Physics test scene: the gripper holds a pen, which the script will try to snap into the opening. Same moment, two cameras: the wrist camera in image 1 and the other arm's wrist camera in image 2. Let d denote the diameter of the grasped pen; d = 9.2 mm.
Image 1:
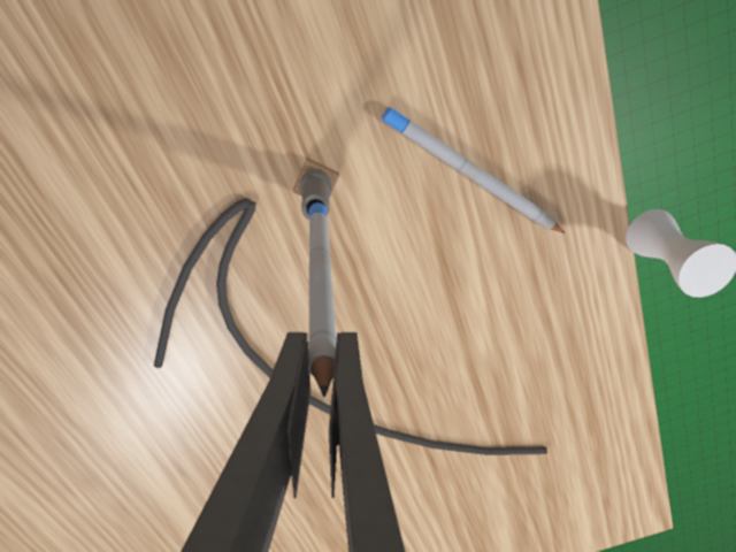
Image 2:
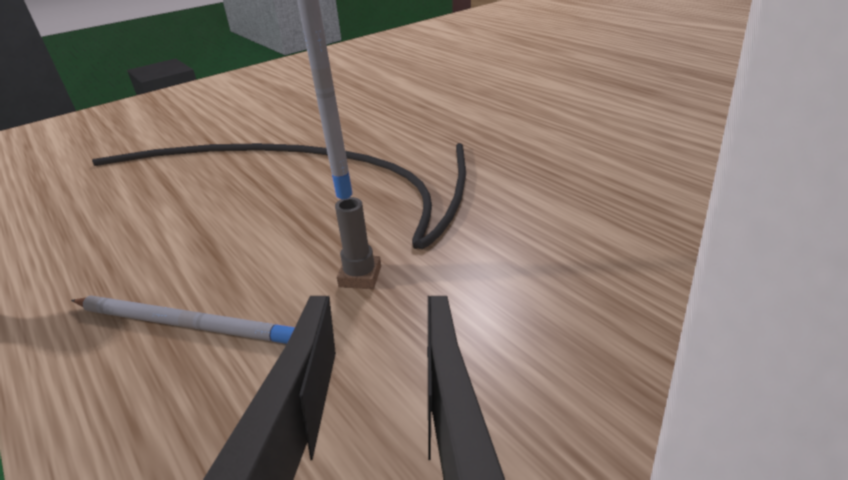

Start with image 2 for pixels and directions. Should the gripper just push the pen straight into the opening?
Not yet. Move the pen 1.4 mm right and 1.0 mm to the far side. Then slide it straight in.
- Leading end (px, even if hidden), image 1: (318, 210)
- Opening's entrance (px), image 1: (315, 208)
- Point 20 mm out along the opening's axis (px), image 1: (315, 221)
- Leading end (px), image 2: (344, 196)
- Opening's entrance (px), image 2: (348, 204)
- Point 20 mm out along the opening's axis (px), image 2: (343, 172)
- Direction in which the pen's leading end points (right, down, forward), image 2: [0.07, 0.81, 0.58]
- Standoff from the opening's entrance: 6.2 mm
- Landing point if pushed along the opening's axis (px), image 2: (346, 205)
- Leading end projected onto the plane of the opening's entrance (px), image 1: (318, 206)
